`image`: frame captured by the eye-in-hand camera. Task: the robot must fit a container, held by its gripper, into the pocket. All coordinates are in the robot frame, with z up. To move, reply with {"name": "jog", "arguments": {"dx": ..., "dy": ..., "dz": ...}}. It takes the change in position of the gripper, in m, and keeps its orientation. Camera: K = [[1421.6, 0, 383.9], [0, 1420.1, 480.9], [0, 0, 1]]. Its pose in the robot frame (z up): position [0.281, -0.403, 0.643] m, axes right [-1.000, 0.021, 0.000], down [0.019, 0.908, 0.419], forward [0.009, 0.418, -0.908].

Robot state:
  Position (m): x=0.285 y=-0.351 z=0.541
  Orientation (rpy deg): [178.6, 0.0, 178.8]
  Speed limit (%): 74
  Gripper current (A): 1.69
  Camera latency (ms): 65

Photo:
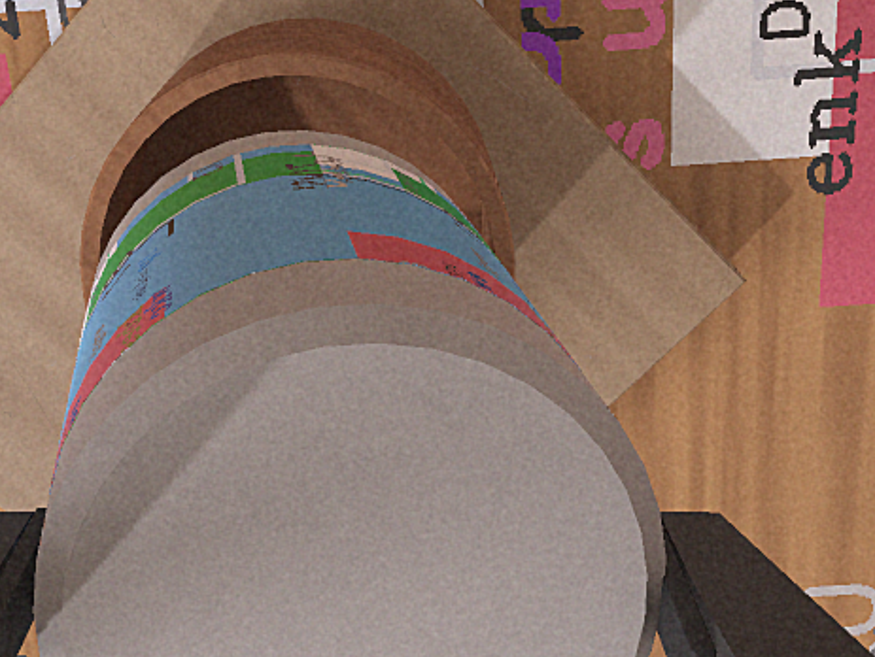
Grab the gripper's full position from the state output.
x=0.285 y=-0.351 z=0.541
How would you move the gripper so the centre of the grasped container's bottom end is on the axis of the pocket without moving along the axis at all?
{"name": "jog", "arguments": {"dx": 0.000, "dy": -0.002, "dz": 0.000}}
